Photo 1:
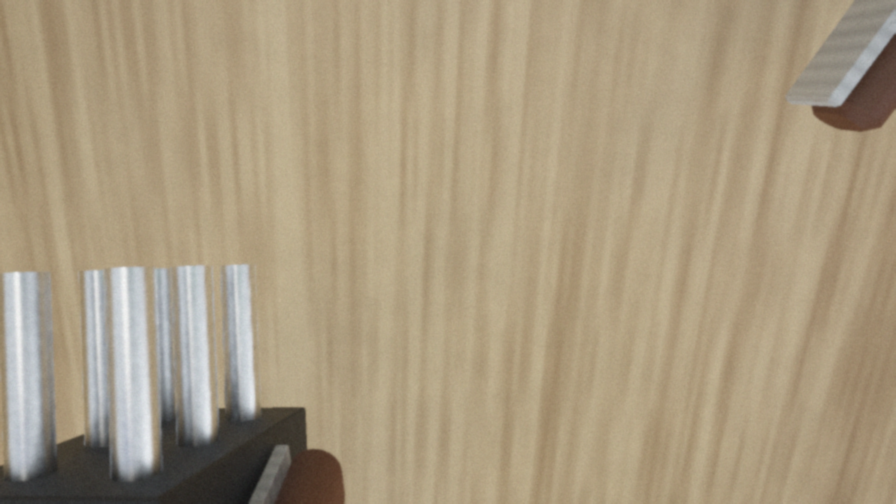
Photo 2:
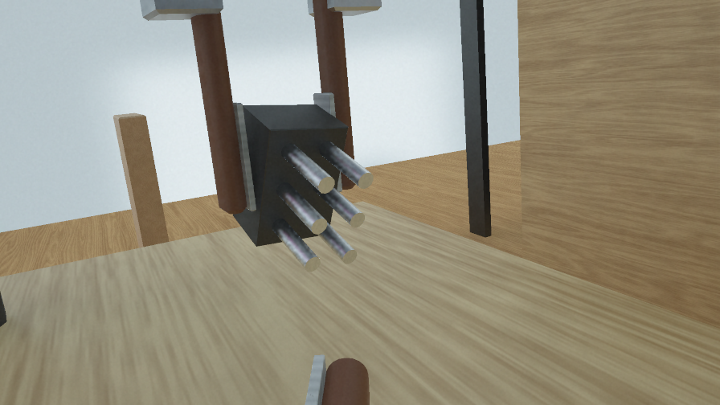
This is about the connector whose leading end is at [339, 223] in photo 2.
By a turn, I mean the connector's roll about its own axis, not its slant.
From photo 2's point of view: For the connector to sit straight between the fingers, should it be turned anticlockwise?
yes

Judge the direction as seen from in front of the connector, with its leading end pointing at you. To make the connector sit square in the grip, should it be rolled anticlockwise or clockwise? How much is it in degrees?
anticlockwise, 6 degrees

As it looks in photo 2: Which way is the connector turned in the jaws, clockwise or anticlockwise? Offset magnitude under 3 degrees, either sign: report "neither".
clockwise

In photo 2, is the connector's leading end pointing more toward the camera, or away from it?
toward
